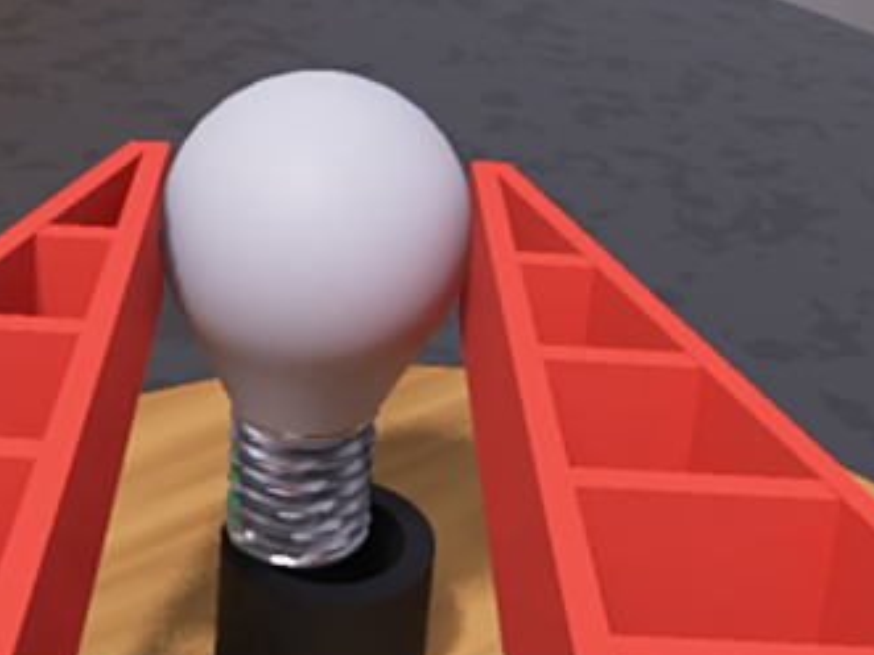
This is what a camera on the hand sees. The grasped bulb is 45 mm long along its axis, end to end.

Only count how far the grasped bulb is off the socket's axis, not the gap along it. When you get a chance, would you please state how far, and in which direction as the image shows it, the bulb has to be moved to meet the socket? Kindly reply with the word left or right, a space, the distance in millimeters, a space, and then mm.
right 3.1 mm

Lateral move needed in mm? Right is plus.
3.1 mm

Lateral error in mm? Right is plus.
-3.1 mm
